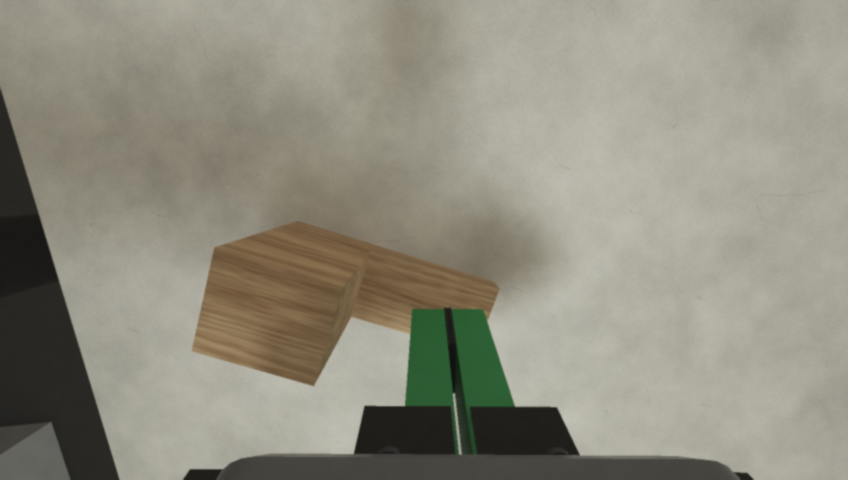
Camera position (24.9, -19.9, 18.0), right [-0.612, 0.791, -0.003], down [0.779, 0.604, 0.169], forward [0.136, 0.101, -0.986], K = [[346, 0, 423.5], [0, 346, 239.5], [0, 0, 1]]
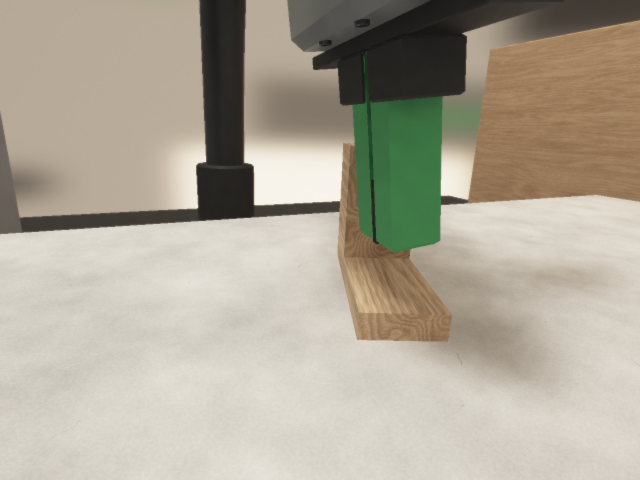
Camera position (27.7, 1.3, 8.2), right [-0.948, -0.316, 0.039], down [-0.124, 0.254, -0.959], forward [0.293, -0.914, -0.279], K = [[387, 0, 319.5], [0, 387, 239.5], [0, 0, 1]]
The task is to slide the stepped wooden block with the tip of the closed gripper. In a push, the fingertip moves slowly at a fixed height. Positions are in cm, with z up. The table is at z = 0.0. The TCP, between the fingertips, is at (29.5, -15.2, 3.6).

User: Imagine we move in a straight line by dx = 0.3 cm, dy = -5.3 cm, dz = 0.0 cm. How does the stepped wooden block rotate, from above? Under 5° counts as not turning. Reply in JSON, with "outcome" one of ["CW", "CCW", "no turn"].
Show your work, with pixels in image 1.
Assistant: The push goes from (446, 329) to (346, 263).
In image 1, it goes mostly left.
The center of mass is at (333, 289). Projected to the push's height, it's at (330, 293).
The push's line passes above the center of mass.
Pushing left, above the center of mass, turns it counterclockwise.
Answer: {"outcome": "CCW"}

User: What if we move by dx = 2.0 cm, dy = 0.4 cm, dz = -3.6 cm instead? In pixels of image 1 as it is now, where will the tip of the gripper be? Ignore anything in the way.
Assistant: (427, 333)

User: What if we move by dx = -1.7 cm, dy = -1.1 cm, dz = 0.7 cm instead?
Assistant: (451, 291)

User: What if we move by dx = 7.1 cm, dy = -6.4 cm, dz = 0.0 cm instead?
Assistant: (239, 364)

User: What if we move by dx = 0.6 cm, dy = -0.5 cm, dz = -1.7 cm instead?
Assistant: (429, 318)

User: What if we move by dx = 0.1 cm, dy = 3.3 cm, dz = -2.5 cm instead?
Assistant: (491, 347)
